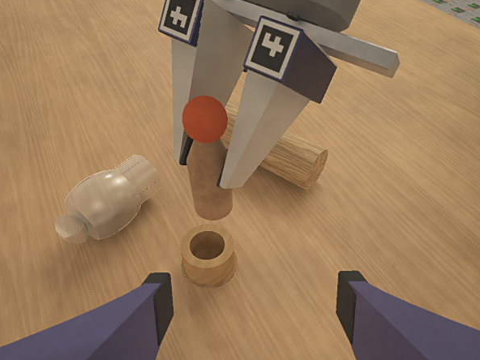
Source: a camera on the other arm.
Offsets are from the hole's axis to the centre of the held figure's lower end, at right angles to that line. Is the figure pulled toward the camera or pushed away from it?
pushed
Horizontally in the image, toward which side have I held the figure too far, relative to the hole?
The right.
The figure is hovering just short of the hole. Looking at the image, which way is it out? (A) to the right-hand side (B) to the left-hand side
A
